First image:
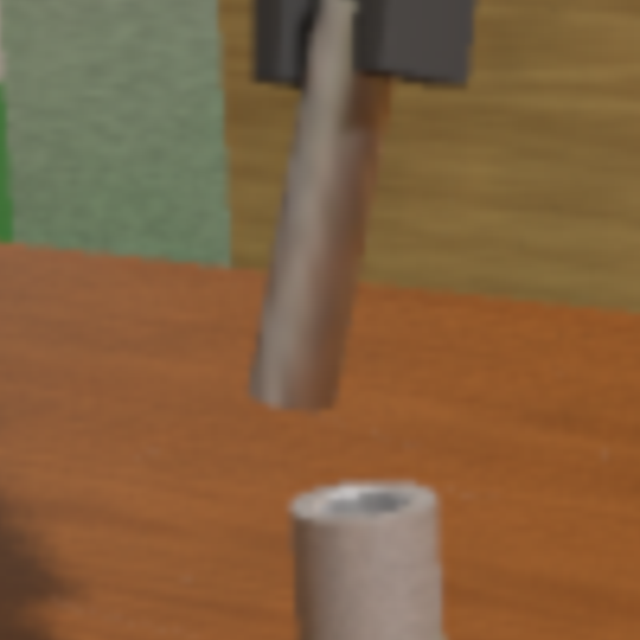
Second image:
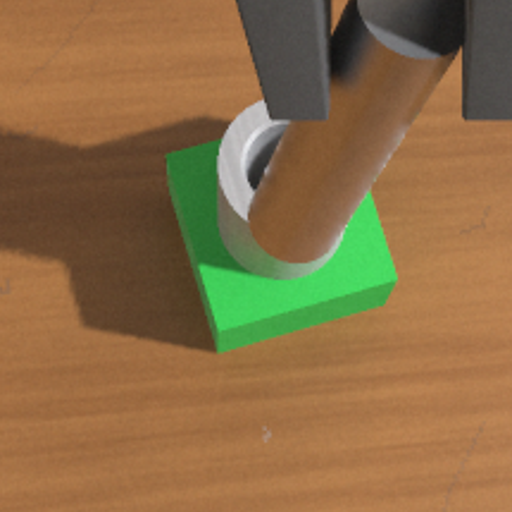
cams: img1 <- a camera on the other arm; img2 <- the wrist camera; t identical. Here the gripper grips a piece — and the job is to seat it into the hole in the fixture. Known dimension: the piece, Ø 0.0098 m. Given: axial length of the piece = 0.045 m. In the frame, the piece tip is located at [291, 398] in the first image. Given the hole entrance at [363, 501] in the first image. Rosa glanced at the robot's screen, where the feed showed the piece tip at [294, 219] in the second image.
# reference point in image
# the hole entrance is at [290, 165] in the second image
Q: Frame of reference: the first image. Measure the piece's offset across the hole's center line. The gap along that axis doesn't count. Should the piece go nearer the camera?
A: No

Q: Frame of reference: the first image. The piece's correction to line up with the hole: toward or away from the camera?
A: Away

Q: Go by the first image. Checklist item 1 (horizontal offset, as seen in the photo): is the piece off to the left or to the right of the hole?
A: Left
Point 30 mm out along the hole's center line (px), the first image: [351, 242]
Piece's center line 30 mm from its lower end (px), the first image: [339, 134]
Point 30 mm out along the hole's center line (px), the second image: [305, 80]
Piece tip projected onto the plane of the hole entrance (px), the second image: [288, 249]
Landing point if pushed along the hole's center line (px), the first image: [298, 522]
